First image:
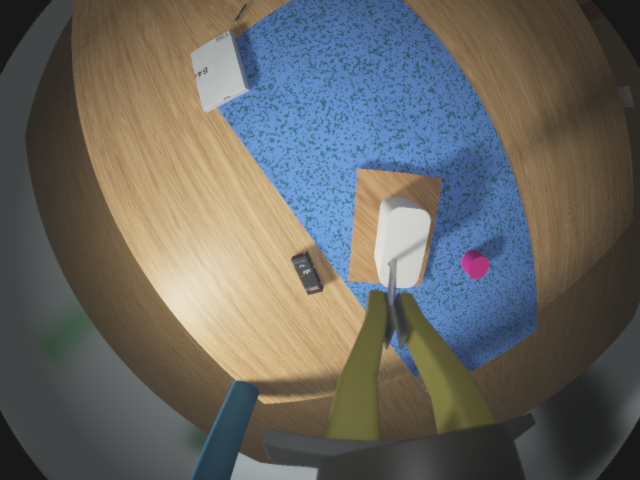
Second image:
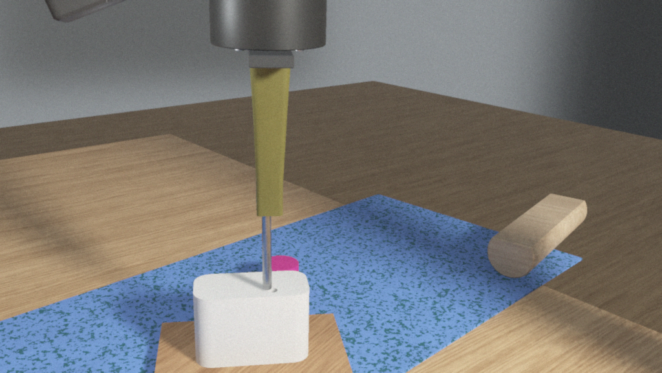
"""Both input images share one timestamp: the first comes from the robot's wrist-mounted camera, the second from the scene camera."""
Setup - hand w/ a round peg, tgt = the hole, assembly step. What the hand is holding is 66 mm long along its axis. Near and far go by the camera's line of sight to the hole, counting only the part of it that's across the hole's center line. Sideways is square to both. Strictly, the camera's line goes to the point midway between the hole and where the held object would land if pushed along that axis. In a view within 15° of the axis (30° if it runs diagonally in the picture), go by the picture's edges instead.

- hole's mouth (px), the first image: [391, 263]
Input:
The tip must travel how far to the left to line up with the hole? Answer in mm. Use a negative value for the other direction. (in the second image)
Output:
-3
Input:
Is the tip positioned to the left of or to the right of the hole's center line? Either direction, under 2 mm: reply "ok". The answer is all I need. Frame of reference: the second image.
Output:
left
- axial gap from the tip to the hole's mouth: 2 mm
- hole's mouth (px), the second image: [272, 290]
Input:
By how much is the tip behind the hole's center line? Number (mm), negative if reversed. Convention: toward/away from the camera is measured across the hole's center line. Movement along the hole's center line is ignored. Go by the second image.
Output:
1
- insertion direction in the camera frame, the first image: [0.12, -0.36, 0.92]
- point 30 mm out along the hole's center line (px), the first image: [398, 282]
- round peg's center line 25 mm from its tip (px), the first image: [392, 275]
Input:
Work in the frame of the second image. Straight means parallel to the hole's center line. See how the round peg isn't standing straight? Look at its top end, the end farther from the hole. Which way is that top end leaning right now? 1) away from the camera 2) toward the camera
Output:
2
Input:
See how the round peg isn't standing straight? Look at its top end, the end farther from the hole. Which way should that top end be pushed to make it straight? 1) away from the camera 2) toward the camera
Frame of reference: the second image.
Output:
1
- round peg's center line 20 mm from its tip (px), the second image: [266, 260]
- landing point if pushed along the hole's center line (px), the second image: [267, 289]
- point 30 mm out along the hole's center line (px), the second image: [272, 244]
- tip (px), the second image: [267, 287]
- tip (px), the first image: [393, 261]
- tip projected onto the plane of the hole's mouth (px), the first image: [393, 260]
